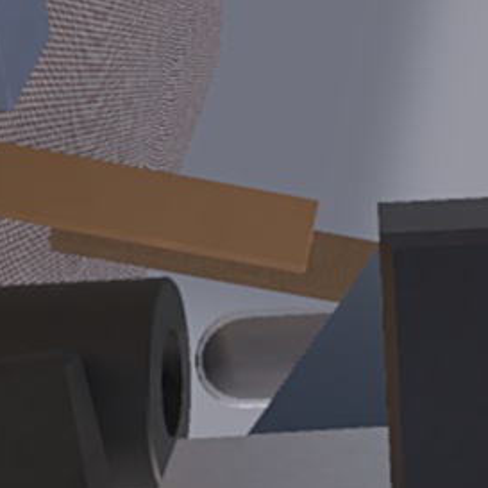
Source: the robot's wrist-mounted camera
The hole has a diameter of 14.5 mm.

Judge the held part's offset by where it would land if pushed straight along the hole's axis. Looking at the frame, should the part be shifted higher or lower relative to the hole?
Lower

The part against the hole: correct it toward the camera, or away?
toward the camera
